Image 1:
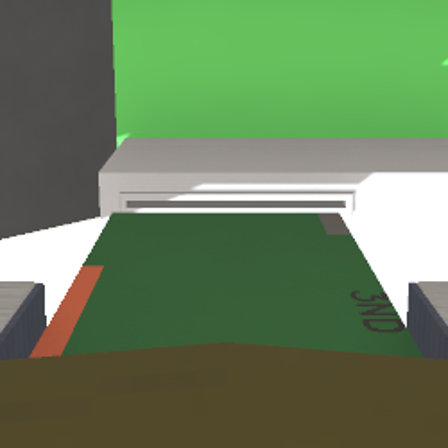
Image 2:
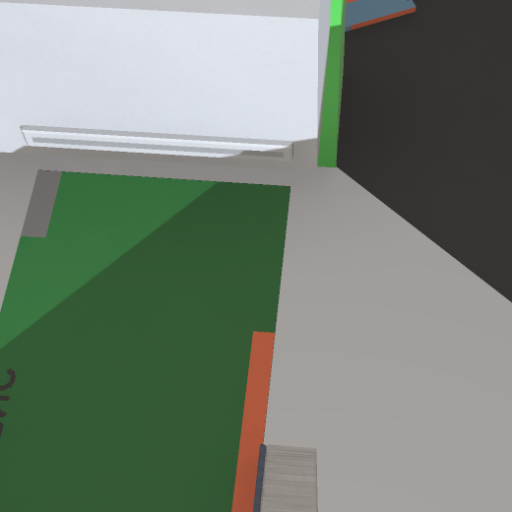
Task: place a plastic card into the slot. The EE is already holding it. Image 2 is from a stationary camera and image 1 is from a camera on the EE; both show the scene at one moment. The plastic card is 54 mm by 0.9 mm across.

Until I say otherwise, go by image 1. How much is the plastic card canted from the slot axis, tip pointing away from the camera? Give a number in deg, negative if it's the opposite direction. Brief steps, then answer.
Tip at [225, 214]
50 mm back along its center line: [226, 304]
If it were straight, that would be at [225, 309]
The difference has a component of 4.2 px towards the camera
At about 5.66 px/mm, that's 4.2 / 5.66 = 0.7 mm
Its back end leans asin(0.7 / 50) = 1° that way, so its tip points away from the camera
Answer: 1
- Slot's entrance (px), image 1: [236, 204]
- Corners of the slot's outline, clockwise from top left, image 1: [128, 201], [344, 201], [344, 208], [128, 208]
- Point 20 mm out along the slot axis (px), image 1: [237, 231]
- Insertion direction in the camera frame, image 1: [0.00, -0.22, 0.98]
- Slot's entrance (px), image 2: [157, 147]
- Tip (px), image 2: [163, 178]
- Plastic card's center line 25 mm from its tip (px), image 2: [144, 282]
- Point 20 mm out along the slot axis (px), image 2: [141, 225]
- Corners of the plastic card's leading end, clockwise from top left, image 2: [44, 169], [284, 185], [284, 187], [45, 172]
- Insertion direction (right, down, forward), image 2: [0.08, -0.84, 0.53]
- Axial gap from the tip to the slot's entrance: 8.0 mm
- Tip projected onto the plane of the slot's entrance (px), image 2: [169, 148]
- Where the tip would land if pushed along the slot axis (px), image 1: [225, 204]
